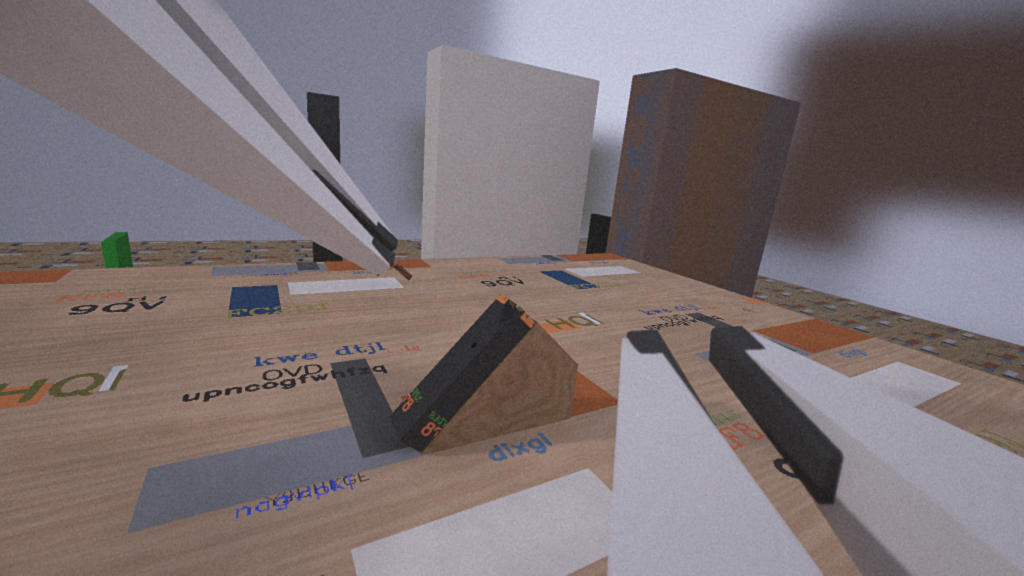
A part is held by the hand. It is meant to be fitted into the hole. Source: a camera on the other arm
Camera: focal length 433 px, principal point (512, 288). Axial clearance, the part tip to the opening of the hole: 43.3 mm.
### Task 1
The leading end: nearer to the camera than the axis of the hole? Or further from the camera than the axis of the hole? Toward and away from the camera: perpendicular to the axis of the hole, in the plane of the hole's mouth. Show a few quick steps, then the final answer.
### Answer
Leading end at (410, 278), hole at (474, 344)
Gap along the axis ≈ 43.3 mm
Pushed straight in, it lands at (471, 332)
Its miss has a component of 9.8 px further from the camera
Scale that way ≈ 1.12 px/mm
Offset = 9.8 / 1.12 = 8.8 mm
=> further
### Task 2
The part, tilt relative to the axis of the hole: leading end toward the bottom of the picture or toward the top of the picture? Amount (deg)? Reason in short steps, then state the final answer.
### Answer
Leading end at (410, 278)
10 mm back along its center line: (393, 263)
If it were straight, that would be at (393, 263)
The difference has a component of 0.1 px toward the bottom of the picture
At about 2.34 px/mm, that's 0.1 / 2.34 = 0.0 mm
Its back end leans asin(0.0 / 10) = 0° that way
=> 0°
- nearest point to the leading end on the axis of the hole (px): (410, 289)
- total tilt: 0°
